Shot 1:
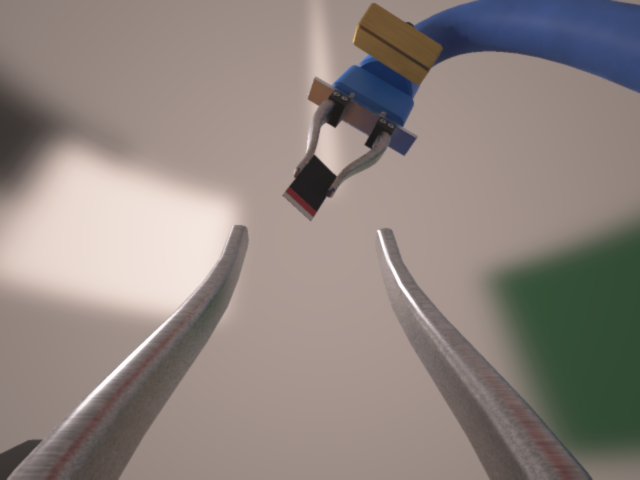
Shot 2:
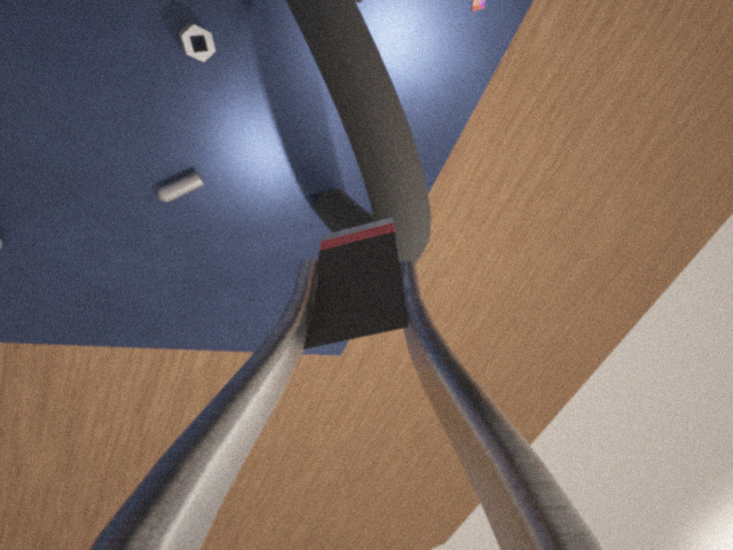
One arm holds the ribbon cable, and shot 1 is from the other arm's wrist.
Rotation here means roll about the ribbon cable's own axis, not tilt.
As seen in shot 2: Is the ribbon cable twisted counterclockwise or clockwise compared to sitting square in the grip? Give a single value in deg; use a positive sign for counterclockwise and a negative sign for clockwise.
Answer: 18
